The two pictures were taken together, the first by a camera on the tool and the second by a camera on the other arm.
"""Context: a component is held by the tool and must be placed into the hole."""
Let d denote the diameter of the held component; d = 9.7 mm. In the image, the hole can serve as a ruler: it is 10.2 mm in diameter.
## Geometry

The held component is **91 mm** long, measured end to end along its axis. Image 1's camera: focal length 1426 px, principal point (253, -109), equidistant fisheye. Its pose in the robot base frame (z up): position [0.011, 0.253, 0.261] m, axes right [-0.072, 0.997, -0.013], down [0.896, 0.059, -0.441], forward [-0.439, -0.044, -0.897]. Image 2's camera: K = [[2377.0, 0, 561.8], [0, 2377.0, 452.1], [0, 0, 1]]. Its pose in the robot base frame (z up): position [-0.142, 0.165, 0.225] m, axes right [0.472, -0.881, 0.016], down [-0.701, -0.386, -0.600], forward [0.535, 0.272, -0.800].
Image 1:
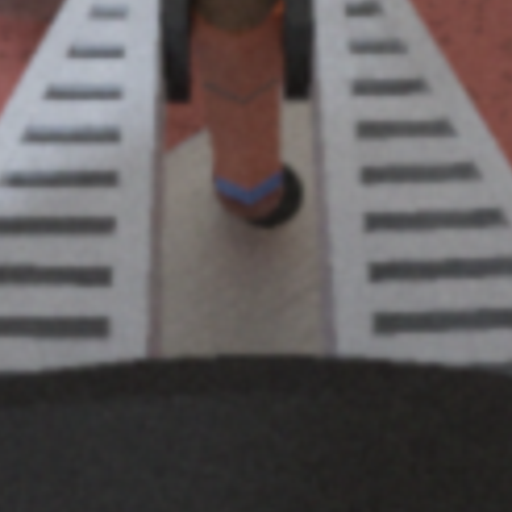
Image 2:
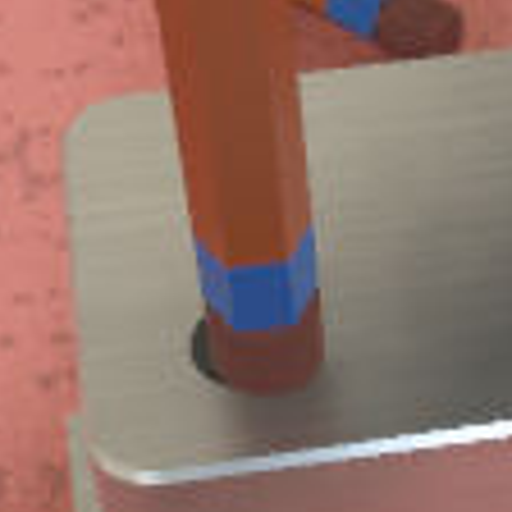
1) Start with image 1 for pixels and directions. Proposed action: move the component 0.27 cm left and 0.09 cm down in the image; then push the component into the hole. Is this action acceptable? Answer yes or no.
No. That move goes the wrong way. Move the component 0.27 cm right and 0.09 cm down in the image. Then slide it straight in.
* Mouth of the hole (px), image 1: (267, 193)
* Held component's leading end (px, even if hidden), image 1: (248, 187)
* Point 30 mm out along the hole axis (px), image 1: (266, 133)
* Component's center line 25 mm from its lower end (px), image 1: (245, 137)
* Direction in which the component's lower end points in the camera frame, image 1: [0.01, 0.44, 0.90]
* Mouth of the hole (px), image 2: (247, 343)
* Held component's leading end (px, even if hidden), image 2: (269, 359)
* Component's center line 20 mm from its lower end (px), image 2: (249, 200)
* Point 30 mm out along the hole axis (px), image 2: (212, 94)
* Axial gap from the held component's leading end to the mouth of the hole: 0.02 cm
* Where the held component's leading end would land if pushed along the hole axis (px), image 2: (270, 360)
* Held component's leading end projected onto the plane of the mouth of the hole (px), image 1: (248, 187)
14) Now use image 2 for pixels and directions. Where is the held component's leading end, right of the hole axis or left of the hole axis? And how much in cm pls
0.17 cm right
